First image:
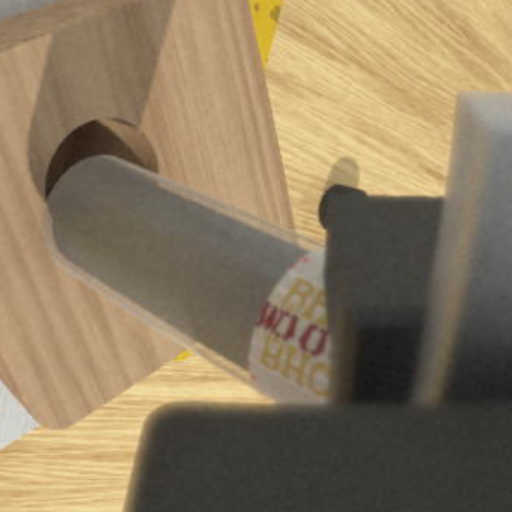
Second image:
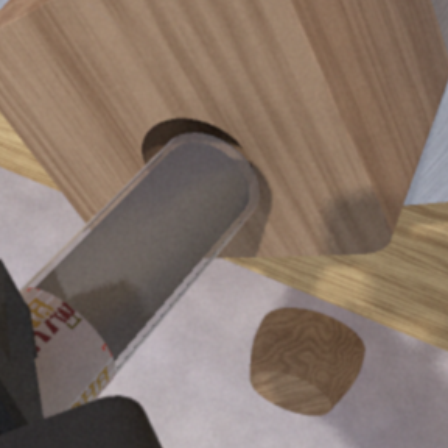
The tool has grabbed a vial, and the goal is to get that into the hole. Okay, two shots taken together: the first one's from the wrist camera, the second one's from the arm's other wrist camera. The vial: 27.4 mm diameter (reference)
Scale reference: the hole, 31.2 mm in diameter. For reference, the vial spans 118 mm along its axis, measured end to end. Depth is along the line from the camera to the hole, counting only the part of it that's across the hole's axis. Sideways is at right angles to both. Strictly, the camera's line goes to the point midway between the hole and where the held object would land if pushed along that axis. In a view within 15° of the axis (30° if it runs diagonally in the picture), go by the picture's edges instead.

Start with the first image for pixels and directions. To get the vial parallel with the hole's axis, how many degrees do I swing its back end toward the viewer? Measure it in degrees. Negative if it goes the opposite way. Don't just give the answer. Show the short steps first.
Tip at [91, 213]
50 mm back along its center line: [261, 302]
If it were straight, that would be at [235, 280]
The difference has a component of 36.8 px away from the viewer
At about 4.1 px/mm, that's 36.8 / 4.1 = 9.0 mm
Its back end leans asin(9.0 / 50) = 10° that way, so its tip points toward the viewer
Answer: +10
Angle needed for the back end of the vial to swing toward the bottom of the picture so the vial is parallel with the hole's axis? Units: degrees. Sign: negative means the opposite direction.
-2
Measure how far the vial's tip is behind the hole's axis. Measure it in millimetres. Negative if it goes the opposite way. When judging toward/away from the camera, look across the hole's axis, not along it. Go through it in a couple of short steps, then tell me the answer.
The first image: tip at [91, 213], hole at [104, 183]
The second image: tip at [209, 177], hole at [194, 164]
Let g be the gap along the axis, d the offset away from the first image's camera, and s the offset downward in the first image
s ≈ 7.6 mm
In the first image it looks -0.4 mm out along the axis: 0.52 g + 0.86 d - 0.04 s = -0.4
In the second image it looks 1.3 mm out along the axis: 0.75 g + 0.03 d - 0.66 s = 1.3
Solving: g = 8.6 mm, d = -5.3 mm
Answer: -5.3
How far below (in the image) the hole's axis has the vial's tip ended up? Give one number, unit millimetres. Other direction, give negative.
+7.6
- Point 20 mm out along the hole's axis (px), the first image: [149, 200]
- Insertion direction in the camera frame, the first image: [-0.65, -0.19, 0.74]
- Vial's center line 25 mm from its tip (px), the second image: [153, 238]
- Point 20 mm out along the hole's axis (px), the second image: [164, 216]
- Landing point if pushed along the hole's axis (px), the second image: [222, 154]
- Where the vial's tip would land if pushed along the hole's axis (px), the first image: [74, 205]
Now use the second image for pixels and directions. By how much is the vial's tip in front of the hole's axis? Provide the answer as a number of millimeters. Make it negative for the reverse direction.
+7.8
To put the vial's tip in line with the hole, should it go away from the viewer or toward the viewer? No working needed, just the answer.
Away
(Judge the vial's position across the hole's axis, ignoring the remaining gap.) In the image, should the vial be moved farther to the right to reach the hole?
No
